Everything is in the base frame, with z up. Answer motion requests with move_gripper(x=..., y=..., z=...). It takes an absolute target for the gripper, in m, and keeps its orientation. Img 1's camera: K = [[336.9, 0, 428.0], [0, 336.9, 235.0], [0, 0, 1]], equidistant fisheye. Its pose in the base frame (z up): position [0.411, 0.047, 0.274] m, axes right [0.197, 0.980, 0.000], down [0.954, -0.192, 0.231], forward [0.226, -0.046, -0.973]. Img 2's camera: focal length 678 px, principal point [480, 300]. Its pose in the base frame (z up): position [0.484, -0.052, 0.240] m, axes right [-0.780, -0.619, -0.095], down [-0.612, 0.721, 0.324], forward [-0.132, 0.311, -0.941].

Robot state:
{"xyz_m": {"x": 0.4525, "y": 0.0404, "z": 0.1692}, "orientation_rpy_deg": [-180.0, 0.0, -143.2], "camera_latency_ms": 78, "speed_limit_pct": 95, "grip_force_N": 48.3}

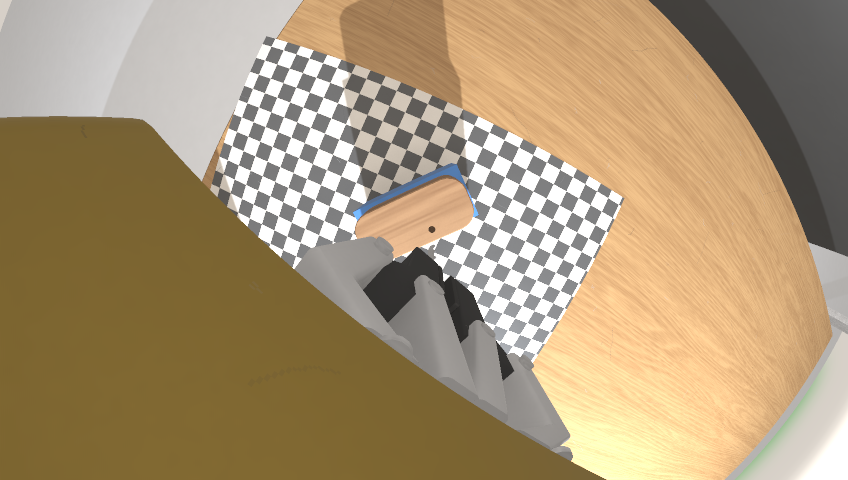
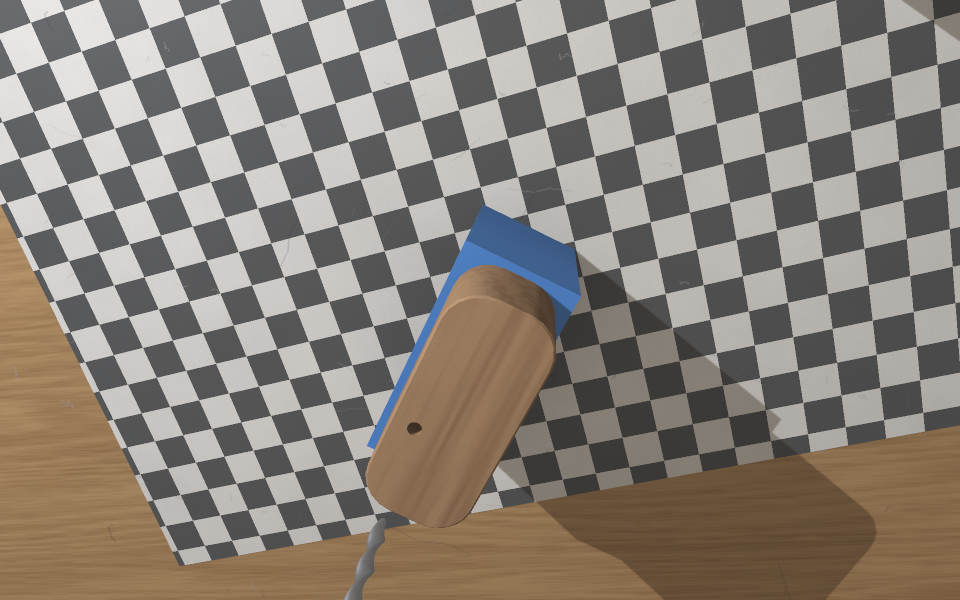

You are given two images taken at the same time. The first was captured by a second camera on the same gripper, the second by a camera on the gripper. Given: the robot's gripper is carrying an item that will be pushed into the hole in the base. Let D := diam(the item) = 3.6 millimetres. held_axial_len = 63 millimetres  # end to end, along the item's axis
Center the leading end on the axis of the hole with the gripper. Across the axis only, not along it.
move_gripper(x=0.4529, y=0.0408, z=0.1692)
